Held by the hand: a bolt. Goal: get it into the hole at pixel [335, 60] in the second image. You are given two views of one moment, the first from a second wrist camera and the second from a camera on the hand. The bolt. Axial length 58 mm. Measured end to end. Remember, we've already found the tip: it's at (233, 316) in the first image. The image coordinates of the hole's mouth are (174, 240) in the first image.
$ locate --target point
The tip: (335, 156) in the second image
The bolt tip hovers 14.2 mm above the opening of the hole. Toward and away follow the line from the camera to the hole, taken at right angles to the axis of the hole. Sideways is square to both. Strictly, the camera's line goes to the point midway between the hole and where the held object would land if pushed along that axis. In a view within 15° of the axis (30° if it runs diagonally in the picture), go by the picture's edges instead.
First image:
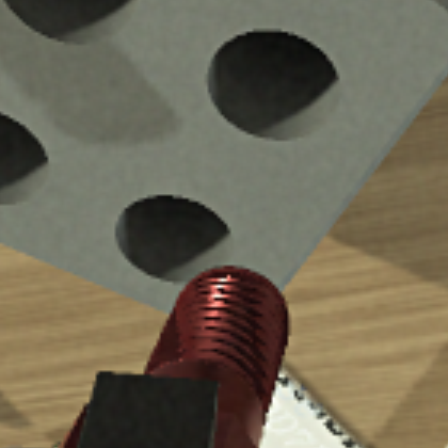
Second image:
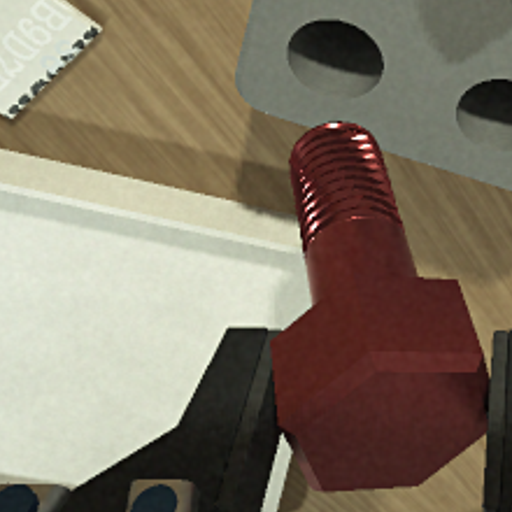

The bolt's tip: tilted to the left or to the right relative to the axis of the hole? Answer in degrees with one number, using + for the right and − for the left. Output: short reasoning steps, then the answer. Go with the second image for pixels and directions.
Tip at (335, 156)
50 mm back along its center line: (386, 380)
If it were straight, that would be at (254, 405)
The difference has a component of 115.4 px to the right
At about 7.81 px/mm, that's 115.4 / 7.81 = 14.8 mm
Its back end leans asin(14.8 / 50) = 17° that way, so its tip points to the left
So: -17

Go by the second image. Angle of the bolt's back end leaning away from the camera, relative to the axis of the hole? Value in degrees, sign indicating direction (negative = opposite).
-9

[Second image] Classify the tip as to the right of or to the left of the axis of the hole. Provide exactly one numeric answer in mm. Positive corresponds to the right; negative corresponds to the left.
5.4

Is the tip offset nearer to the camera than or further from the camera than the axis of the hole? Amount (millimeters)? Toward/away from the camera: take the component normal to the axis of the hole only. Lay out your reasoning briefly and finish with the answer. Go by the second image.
The second image: tip at (335, 156), hole at (335, 60)
The first image: tip at (233, 316), hole at (174, 240)
Let g be the gap along the axis, d the offset away from the second image's camera, and s the offset to the right in the second image
s ≈ 5.4 mm
In the second image it looks 15.9 mm out along the axis: 0.59 g + 0.81 d - 0.02 s = 15.9
In the first image it looks 10.4 mm across the axis (right is positive): 0.98 d + 0.21 s = 10.4
Solving: g = 14.2 mm, d = 9.5 mm
So: 9.5 mm further
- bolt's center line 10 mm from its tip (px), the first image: (220, 352)
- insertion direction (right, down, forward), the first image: [0.06, -0.65, 0.76]
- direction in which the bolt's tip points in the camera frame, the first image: [0.04, -0.36, 0.93]
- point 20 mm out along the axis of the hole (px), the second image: (310, 128)
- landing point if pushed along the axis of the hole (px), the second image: (350, 108)
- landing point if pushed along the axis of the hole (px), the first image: (249, 244)
